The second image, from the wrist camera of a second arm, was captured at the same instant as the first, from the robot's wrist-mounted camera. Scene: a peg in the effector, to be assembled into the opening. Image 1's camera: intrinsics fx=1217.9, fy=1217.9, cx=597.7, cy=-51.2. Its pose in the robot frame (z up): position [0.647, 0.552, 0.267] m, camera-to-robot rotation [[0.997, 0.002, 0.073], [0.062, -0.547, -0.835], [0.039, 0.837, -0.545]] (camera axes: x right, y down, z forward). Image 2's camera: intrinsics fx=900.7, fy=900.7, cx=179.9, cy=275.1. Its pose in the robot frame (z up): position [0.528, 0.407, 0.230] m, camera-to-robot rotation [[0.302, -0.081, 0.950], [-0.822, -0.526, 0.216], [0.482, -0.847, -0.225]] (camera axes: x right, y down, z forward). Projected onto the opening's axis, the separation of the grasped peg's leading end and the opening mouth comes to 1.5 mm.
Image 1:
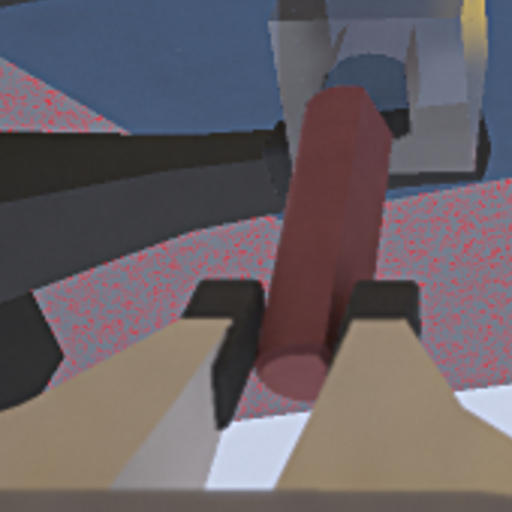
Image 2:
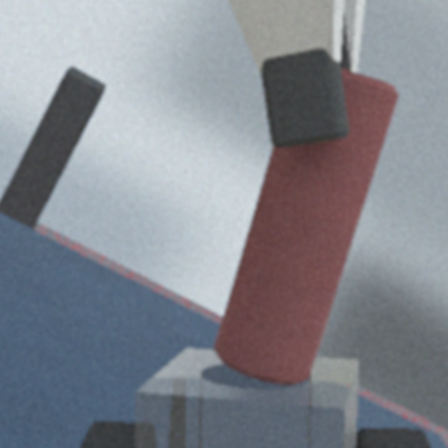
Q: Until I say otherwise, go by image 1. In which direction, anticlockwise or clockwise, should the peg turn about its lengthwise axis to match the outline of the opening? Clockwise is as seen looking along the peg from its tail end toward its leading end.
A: clockwise
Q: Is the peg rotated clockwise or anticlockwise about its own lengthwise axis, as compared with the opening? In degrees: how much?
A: anticlockwise, 14°
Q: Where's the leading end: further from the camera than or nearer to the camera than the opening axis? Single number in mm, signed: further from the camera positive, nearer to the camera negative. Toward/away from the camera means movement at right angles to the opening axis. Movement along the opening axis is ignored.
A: 1
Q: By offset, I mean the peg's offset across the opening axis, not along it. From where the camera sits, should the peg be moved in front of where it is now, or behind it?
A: in front
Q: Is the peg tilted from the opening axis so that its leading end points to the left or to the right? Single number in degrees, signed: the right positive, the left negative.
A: -5
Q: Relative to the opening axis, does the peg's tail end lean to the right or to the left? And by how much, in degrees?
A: right, 5°
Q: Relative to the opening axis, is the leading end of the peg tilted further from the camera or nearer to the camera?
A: nearer
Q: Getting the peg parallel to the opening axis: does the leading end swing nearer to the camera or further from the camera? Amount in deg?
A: further, 15°
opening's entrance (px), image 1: (374, 98)
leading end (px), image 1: (354, 111)
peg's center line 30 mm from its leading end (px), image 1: (317, 340)
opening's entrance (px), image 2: (255, 374)
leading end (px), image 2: (259, 367)
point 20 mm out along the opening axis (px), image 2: (259, 205)
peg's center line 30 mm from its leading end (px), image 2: (337, 112)
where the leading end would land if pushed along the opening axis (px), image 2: (259, 379)
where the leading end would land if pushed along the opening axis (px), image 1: (356, 104)
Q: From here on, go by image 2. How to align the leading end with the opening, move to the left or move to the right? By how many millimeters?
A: 0 mm
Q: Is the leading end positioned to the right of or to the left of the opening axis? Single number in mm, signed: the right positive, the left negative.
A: 0
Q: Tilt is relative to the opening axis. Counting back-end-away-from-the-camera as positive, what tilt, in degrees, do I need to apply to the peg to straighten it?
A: 2 degrees
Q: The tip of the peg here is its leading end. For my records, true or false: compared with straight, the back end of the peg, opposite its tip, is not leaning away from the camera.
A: True
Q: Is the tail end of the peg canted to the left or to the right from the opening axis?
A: right
